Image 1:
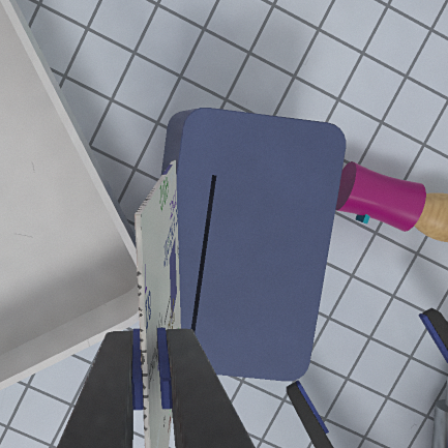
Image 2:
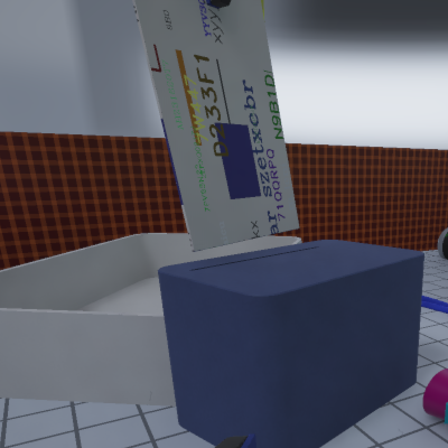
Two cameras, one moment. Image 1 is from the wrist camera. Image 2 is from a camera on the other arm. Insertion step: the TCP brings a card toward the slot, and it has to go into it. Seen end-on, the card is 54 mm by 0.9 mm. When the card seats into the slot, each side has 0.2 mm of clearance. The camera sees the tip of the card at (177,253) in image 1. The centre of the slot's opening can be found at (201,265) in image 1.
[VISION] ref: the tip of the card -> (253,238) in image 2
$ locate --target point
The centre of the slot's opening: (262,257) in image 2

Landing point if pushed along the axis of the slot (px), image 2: (254,252)
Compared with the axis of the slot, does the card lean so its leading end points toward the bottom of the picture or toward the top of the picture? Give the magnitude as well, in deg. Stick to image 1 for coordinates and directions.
Up, 2°
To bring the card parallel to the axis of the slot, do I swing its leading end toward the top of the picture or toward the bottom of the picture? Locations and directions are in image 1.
Down
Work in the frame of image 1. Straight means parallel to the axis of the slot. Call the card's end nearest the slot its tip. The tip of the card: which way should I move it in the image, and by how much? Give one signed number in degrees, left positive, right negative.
9°
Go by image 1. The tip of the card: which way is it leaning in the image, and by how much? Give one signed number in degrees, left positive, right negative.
-9°
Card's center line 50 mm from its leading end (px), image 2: (221,77)
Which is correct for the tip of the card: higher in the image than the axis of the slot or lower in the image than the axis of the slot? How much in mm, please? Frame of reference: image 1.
Higher, 4.8 mm
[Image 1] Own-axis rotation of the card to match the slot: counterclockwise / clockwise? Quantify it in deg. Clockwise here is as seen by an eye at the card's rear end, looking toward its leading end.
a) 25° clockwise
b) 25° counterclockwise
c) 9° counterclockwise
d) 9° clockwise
d
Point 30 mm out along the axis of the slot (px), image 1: (219,294)
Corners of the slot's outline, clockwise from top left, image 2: (191,269), (314,247), (317,247), (194,270)
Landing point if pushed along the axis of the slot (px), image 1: (175,249)
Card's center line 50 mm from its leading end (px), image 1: (163,312)
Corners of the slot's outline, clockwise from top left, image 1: (211,178), (216,178), (192,349), (188,349)
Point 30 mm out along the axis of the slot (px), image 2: (257,160)
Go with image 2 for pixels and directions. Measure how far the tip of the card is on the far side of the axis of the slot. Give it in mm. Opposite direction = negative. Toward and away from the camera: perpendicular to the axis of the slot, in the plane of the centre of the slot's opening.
9.0
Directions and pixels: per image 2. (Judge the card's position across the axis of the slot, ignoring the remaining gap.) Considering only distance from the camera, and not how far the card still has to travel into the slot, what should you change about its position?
Move it closer to the camera
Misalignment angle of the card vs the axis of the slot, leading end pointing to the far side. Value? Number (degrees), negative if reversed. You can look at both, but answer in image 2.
-5
